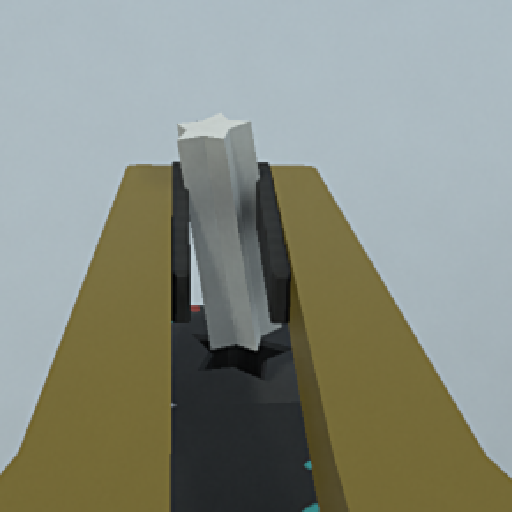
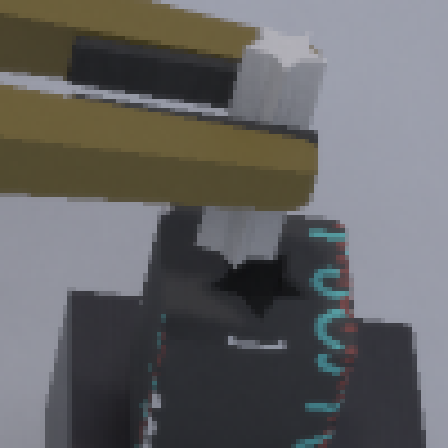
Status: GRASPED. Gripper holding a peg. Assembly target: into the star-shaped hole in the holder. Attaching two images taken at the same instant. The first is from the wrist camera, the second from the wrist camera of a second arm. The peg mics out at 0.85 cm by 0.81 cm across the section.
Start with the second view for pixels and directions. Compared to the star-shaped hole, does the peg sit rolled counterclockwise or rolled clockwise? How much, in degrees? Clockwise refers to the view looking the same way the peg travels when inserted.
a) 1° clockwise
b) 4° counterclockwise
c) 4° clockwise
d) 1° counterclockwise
c
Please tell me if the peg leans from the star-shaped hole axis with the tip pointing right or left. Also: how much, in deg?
Left, 1°
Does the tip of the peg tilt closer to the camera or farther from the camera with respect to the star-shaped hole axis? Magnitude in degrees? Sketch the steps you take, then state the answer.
Tip at [234, 244]
20 mm back along its center line: [276, 85]
If it were straight, that would be at [269, 102]
The difference has a component of 20.2 px farther from the camera
At about 6.22 px/mm, that's 20.2 / 6.22 = 3.2 mm
Its top leans asin(3.2 / 20) = 9° that way, so its tip points closer to the camera
Answer: Closer, 9°
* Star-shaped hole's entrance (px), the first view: [239, 350]
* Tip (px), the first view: [242, 332]
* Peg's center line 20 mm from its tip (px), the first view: [216, 166]
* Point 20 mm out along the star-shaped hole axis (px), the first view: [242, 190]
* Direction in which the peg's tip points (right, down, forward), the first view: [0.15, 0.96, 0.21]
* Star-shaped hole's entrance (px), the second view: [257, 277]
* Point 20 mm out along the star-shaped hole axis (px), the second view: [293, 138]
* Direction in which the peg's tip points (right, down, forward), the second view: [-0.21, 0.81, 0.55]
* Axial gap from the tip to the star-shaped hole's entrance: 4.3 mm
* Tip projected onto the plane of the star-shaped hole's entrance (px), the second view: [227, 273]
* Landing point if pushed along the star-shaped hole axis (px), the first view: [241, 366]
